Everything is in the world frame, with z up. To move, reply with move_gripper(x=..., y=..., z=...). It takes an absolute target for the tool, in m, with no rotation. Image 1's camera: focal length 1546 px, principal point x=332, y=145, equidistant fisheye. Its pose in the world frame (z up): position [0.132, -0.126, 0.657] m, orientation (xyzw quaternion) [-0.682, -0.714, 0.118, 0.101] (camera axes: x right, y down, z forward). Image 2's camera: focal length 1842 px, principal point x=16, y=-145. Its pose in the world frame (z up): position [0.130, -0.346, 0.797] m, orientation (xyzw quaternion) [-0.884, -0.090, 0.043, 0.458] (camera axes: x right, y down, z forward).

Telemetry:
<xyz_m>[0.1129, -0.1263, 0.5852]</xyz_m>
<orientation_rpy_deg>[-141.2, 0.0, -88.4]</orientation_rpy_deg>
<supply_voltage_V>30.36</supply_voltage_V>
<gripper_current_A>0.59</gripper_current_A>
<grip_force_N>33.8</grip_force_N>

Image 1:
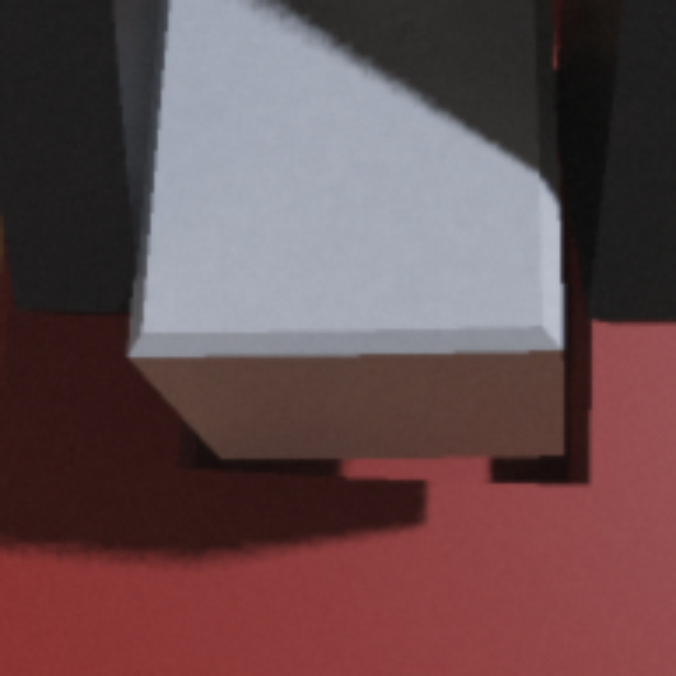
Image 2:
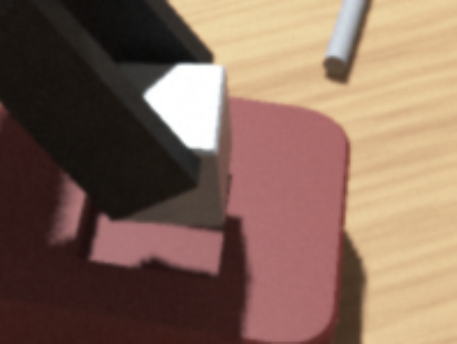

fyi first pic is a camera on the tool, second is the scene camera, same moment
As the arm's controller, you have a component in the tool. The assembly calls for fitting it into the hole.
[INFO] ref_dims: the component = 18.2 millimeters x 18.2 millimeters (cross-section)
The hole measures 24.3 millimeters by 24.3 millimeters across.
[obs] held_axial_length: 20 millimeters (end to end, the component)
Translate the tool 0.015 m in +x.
move_gripper(x=0.1279, y=-0.1263, z=0.5852)
